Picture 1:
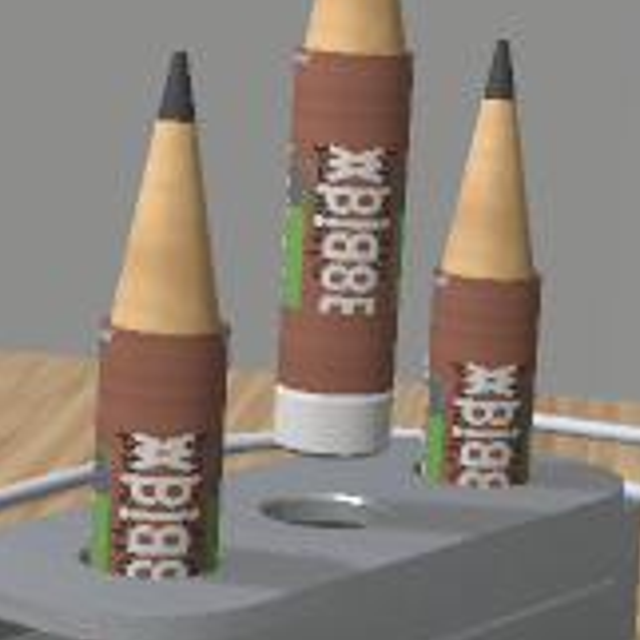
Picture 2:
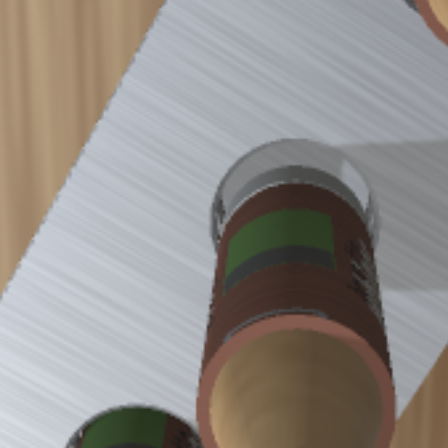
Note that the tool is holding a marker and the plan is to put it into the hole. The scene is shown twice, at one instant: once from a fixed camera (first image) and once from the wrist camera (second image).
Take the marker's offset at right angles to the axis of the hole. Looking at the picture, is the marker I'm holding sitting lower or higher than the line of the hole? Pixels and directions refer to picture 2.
higher
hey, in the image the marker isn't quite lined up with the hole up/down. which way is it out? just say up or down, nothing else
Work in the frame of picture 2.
up
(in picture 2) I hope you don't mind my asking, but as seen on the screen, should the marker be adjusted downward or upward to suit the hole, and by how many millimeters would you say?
Downward, 1 mm
